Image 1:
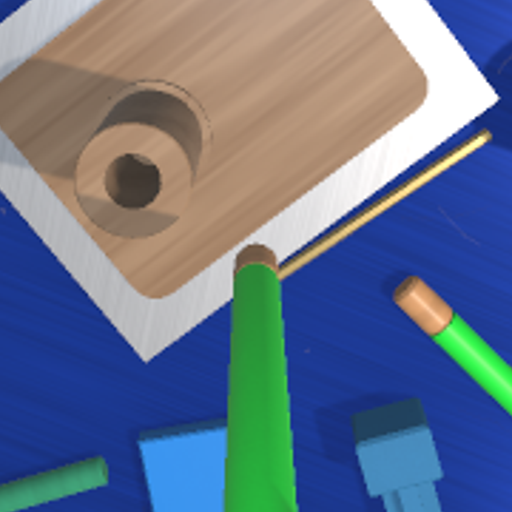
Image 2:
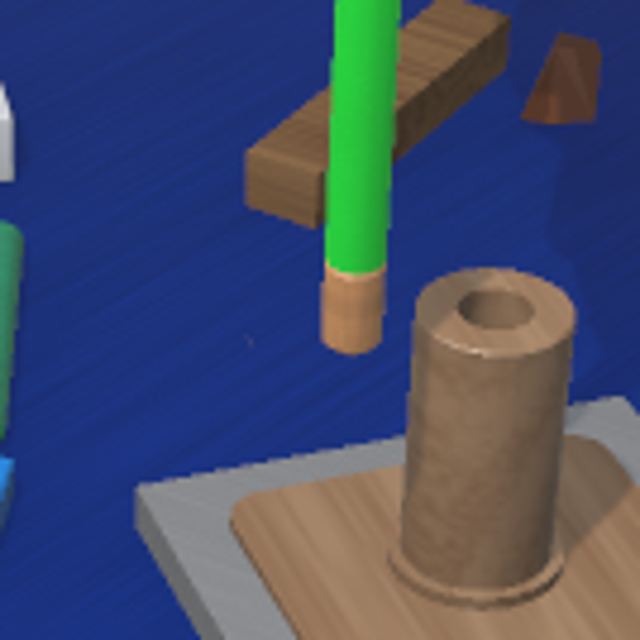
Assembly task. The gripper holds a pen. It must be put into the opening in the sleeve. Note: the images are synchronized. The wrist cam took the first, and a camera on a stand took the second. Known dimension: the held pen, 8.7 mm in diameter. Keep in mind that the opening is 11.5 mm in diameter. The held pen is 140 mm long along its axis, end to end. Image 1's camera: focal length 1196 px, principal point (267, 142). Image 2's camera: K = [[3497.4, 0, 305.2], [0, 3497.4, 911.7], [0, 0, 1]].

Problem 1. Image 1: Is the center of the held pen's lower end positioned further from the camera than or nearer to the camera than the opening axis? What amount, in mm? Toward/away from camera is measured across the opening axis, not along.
10 mm further
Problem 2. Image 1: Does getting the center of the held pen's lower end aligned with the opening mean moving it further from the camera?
no
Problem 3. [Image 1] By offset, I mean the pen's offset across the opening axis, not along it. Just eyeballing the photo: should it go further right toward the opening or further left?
It should go further left.
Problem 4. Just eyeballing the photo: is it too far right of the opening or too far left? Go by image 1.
It's too far right.
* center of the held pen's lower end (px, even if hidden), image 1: (256, 263)
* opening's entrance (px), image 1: (132, 181)
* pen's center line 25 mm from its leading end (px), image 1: (256, 304)
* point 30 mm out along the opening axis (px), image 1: (114, 220)
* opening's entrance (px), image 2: (495, 309)
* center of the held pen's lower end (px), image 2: (351, 342)
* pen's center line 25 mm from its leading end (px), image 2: (358, 188)
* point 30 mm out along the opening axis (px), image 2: (510, 128)
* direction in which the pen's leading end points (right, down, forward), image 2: [-0.03, 0.74, 0.67]
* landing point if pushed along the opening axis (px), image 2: (349, 376)
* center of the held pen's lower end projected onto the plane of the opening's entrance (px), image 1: (256, 255)
